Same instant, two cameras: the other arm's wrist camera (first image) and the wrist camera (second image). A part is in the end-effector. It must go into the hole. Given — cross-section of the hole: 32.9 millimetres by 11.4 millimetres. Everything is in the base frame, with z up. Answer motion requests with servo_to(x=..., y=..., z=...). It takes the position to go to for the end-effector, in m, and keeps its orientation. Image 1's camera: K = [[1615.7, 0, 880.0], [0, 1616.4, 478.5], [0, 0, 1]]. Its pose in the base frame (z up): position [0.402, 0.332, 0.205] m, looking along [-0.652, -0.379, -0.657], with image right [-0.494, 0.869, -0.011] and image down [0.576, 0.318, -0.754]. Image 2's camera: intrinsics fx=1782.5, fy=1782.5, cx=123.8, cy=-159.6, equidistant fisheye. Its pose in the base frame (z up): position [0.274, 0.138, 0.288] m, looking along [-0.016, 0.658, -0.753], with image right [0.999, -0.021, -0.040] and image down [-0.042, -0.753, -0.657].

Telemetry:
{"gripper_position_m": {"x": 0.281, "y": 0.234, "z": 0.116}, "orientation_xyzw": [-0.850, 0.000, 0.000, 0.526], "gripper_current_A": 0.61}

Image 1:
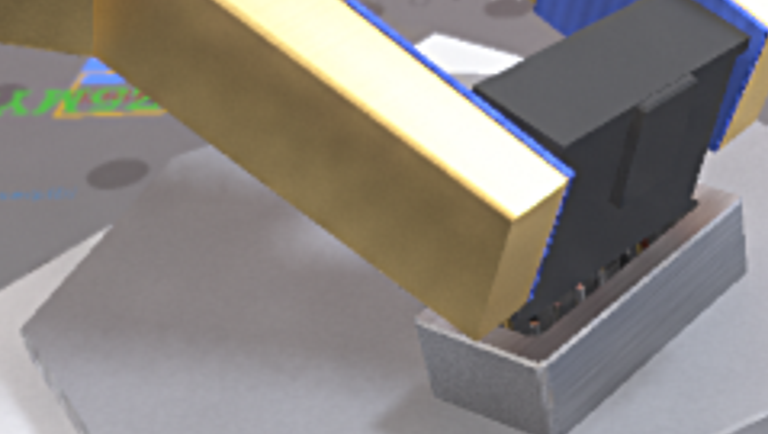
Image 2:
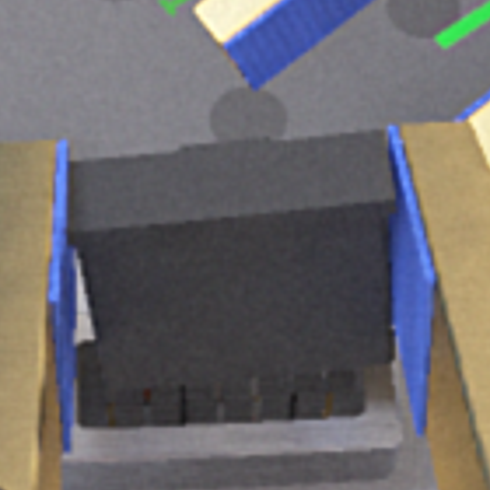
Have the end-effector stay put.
servo_to(x=0.281, y=0.234, z=0.116)

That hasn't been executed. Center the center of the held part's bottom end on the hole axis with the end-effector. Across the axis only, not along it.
servo_to(x=0.278, y=0.232, z=0.116)
